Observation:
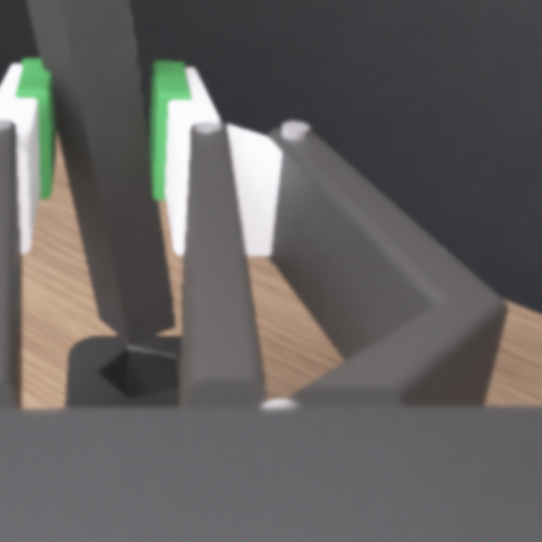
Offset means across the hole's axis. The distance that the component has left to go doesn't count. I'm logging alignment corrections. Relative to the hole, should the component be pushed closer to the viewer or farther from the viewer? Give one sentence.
It should be pushed closer to the viewer.
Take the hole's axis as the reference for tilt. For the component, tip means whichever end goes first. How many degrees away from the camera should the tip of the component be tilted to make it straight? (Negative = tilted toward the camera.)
-12°
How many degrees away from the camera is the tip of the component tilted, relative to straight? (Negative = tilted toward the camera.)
12°
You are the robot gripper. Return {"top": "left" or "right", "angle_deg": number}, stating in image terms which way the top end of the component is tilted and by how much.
{"top": "left", "angle_deg": 9}
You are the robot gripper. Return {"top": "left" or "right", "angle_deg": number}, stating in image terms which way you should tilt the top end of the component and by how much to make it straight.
{"top": "right", "angle_deg": 9}
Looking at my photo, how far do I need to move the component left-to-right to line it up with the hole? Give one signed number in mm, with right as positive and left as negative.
+1 mm
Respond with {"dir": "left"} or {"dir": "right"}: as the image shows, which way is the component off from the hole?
{"dir": "left"}
